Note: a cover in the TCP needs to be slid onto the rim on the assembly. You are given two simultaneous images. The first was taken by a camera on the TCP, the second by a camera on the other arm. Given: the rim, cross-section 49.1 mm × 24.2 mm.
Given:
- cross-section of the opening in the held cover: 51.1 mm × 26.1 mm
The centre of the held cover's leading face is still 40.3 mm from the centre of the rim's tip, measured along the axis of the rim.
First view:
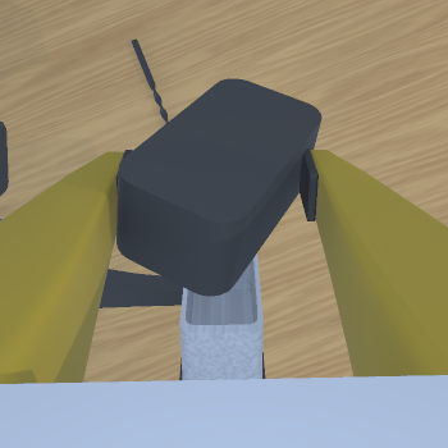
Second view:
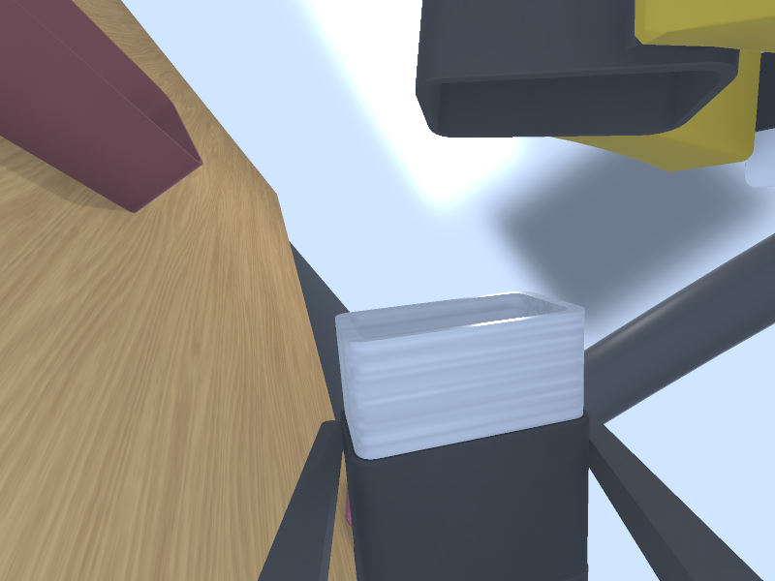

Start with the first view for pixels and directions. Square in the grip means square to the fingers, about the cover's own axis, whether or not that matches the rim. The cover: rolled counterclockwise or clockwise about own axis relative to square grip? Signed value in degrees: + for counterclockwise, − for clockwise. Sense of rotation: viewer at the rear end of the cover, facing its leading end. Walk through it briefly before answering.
Across its leading end, its midline runs from (169, 185) to (272, 232)
Square in the fingers, that would run from (160, 203) to (277, 212)
So it's rolled about 29° clockwise
So: -29

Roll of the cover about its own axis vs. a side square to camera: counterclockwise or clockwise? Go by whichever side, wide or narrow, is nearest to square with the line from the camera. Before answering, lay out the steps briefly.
Across its leading end, its midline runs from (169, 185) to (272, 232)
Square to the camera, that would run from (161, 199) to (277, 217)
So it's rolled about 22° clockwise
So: clockwise

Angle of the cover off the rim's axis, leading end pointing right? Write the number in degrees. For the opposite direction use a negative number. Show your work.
Leading end at (219, 208)
20 mm back along its center line: (229, 145)
If it were straight, that would be at (218, 136)
The difference has a component of 10.8 px right
At about 4.17 px/mm, that's 10.8 / 4.17 = 2.6 mm
Its rear end leans asin(2.6 / 20) = 7° that way, so its leading end points left
So: -7

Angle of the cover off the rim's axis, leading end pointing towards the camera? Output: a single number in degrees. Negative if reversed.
-11

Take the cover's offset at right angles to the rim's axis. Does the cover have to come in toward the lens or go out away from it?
out

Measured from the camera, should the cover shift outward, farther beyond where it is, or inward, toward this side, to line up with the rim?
Outward

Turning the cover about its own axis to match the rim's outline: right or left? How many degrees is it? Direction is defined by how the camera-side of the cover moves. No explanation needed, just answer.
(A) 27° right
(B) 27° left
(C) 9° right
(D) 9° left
A

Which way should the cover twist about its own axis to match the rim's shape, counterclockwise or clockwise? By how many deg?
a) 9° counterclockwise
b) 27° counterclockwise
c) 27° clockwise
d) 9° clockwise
b
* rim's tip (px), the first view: (221, 278)
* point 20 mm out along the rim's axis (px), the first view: (221, 225)
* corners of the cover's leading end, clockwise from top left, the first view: (104, 248), (219, 138), (311, 176), (219, 306)
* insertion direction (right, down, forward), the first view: [0.00, 0.91, 0.41]
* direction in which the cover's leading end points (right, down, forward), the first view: [-0.13, 0.81, 0.57]
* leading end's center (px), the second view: (552, 109)
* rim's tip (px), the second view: (453, 312)
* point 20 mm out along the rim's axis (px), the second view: (448, 217)
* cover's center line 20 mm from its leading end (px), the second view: (561, 13)
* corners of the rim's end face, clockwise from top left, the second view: (333, 314), (525, 290), (592, 309), (345, 344)
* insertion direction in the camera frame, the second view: [0.08, 0.98, 0.18]
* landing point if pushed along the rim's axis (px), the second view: (553, 298)
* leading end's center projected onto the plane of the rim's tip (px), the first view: (221, 330)

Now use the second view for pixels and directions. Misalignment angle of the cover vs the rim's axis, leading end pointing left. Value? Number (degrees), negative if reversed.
6

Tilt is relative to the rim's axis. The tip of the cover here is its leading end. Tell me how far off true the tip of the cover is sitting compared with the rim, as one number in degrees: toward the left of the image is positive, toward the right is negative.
6°
